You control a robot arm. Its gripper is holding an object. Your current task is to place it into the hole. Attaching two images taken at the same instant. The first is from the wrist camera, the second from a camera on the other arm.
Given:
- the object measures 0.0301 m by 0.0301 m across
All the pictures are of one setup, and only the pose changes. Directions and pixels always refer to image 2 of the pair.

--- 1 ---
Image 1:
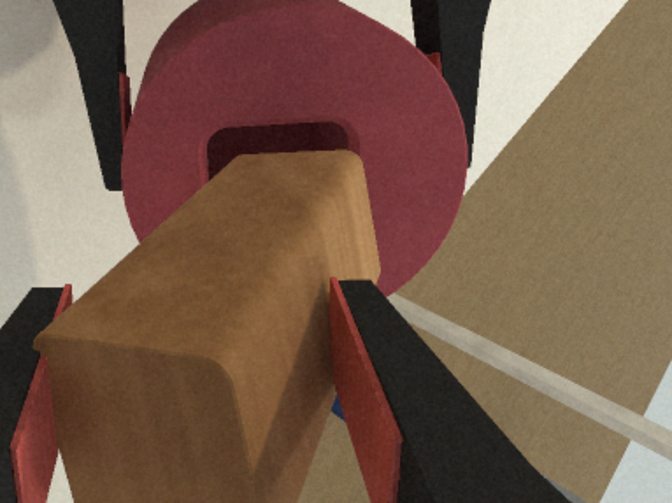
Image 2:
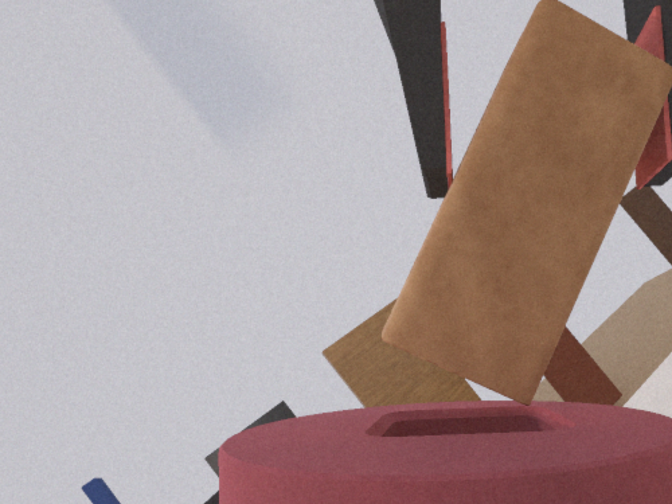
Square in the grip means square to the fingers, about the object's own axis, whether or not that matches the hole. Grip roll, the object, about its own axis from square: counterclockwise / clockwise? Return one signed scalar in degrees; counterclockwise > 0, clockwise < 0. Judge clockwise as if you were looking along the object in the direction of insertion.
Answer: 11
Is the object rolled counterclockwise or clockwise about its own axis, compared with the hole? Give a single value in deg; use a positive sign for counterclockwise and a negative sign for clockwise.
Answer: 9
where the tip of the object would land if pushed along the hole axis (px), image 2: (449, 418)

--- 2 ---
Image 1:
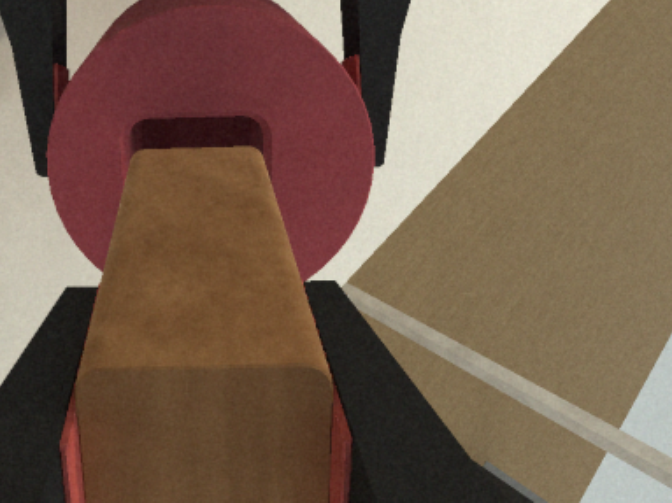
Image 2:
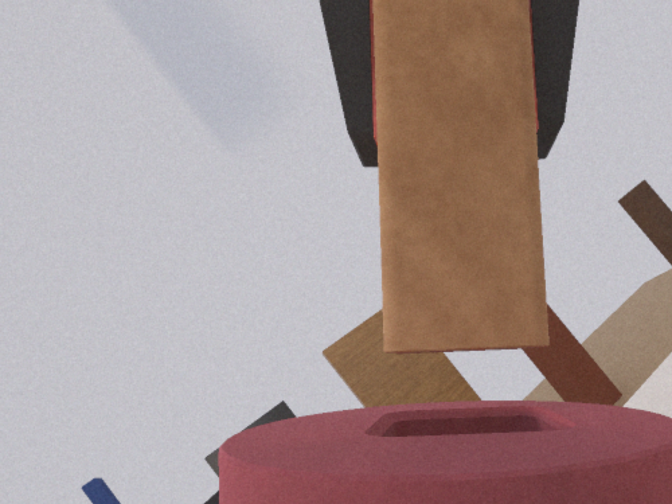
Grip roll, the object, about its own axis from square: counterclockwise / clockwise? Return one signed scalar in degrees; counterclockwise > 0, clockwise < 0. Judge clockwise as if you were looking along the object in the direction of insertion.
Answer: 0
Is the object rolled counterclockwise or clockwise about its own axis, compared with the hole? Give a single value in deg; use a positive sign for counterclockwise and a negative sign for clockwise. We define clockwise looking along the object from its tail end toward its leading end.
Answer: 0
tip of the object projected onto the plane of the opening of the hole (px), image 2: (467, 418)

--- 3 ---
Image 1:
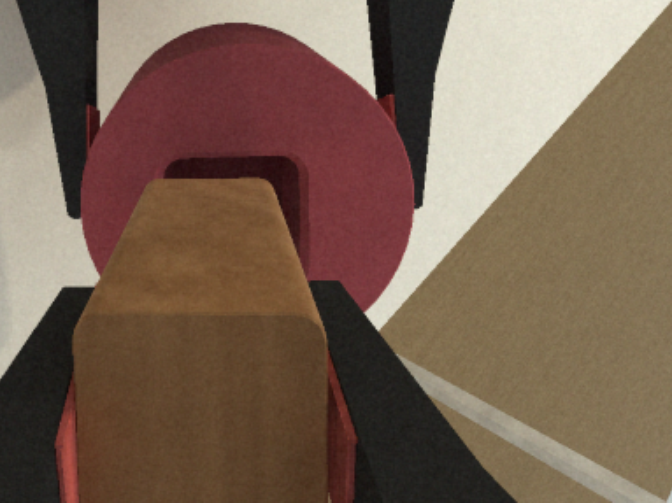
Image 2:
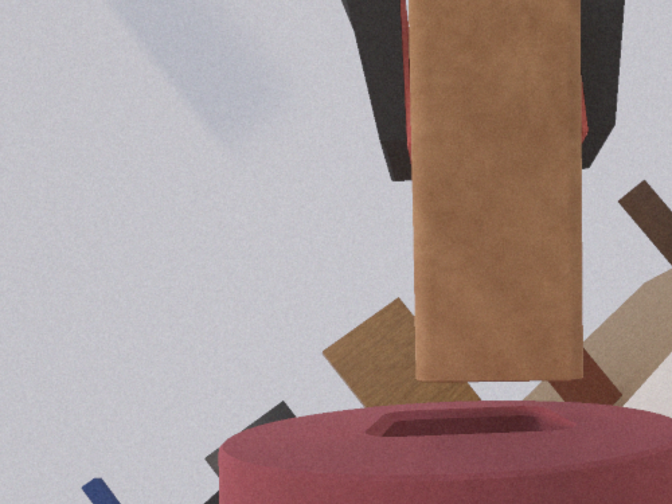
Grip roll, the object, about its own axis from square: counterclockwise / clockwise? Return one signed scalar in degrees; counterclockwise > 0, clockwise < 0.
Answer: -1
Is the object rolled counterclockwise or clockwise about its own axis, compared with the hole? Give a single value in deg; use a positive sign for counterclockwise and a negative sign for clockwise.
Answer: -1
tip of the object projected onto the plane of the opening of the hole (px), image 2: (495, 417)

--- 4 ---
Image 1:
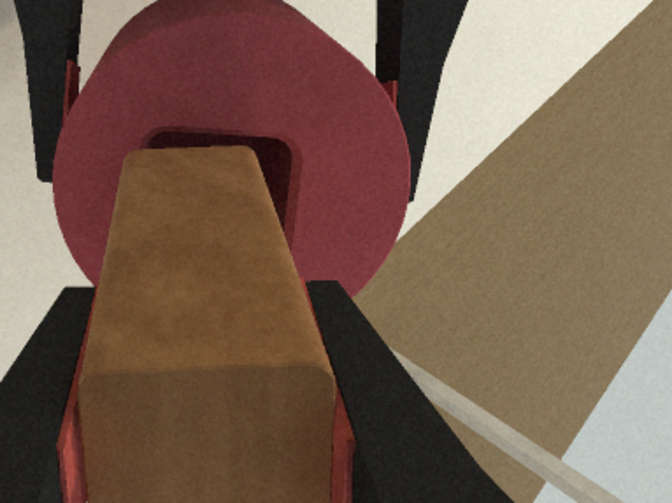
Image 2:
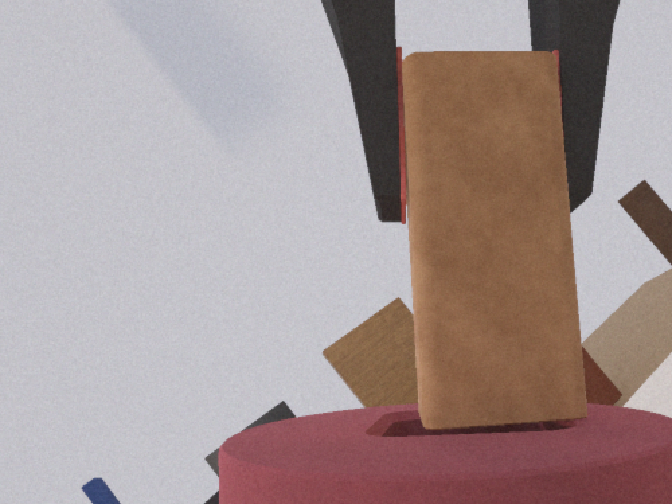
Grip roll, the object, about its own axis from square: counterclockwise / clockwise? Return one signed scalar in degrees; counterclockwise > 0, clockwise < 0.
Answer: 0
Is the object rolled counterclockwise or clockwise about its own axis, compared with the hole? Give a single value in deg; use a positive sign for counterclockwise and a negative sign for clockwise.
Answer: 6
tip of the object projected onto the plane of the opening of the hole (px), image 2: (493, 417)

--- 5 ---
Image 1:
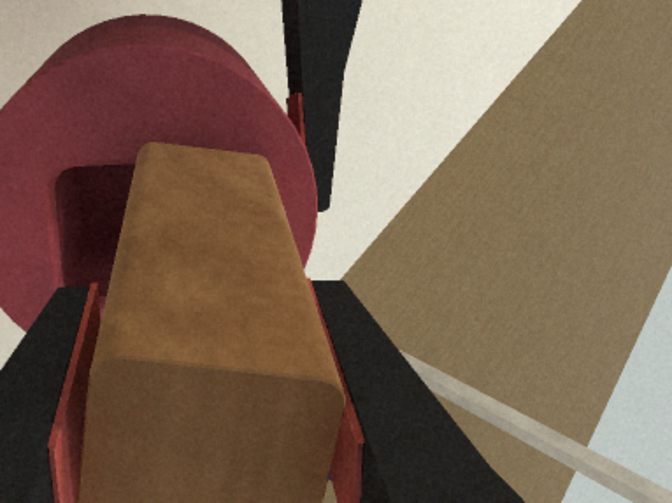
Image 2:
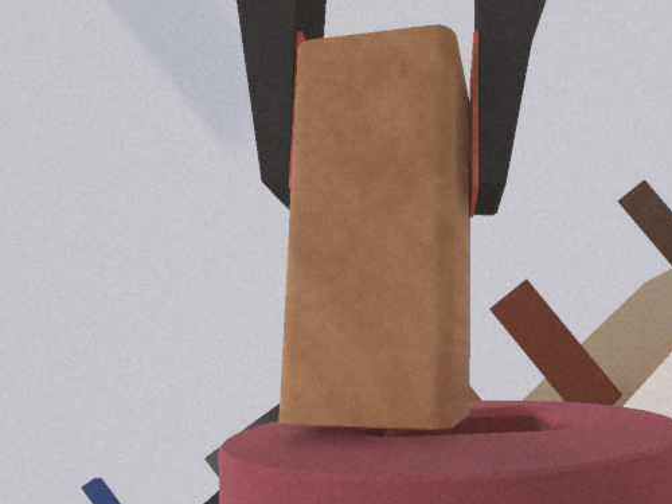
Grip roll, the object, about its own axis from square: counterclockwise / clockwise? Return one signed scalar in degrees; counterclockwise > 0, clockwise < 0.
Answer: -9
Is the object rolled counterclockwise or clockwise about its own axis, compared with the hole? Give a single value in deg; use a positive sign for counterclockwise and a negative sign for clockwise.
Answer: -9
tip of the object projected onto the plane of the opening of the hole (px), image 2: (384, 426)
